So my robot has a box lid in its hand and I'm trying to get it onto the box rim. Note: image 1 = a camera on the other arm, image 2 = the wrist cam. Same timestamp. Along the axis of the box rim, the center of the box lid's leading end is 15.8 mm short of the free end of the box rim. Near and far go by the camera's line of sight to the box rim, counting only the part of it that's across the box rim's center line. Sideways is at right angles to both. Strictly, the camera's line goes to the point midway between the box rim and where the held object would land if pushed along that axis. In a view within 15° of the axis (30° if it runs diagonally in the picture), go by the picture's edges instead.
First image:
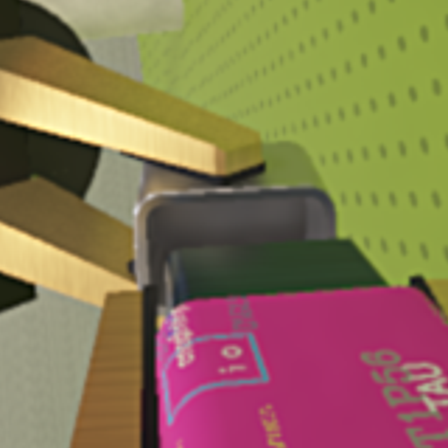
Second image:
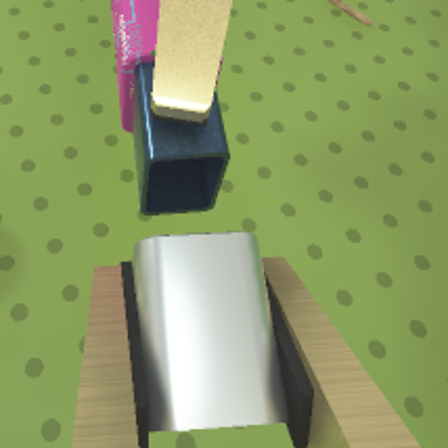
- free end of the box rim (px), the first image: (264, 298)
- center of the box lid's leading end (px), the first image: (237, 252)
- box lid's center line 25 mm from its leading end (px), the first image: (229, 203)
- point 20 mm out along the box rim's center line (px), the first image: (243, 250)
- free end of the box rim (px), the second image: (182, 186)
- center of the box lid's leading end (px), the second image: (186, 256)
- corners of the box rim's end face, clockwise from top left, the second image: (145, 157), (232, 151), (212, 211), (140, 216)
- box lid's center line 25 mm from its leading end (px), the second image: (202, 399)
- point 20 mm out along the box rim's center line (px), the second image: (195, 279)
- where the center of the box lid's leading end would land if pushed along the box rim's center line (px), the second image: (176, 183)
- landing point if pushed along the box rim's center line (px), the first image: (252, 290)
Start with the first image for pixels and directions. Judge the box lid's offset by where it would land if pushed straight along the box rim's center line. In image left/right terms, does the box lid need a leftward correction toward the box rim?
No
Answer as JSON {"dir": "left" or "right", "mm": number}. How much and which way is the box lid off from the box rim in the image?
{"dir": "left", "mm": 1.2}
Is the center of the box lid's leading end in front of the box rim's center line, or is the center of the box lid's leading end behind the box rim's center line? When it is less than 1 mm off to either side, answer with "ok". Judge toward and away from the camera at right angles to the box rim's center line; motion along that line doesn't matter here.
in front
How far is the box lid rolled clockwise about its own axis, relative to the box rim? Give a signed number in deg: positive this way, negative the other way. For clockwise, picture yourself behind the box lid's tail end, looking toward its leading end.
1
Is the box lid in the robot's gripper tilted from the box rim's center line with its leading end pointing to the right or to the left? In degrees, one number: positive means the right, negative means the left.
-6
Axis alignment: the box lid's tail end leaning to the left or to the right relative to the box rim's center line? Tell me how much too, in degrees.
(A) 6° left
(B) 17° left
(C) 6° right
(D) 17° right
C
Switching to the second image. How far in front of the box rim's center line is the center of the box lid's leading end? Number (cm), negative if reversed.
0.21
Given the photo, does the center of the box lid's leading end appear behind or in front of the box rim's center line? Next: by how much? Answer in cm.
in front, 0.21 cm
